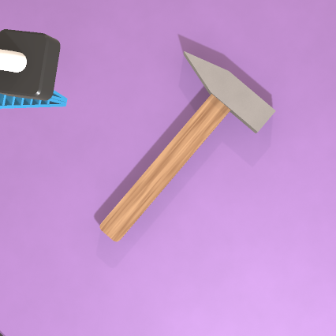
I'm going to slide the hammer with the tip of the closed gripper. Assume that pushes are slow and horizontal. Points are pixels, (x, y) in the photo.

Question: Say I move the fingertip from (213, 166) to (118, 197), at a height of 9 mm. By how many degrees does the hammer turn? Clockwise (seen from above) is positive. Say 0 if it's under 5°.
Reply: 17
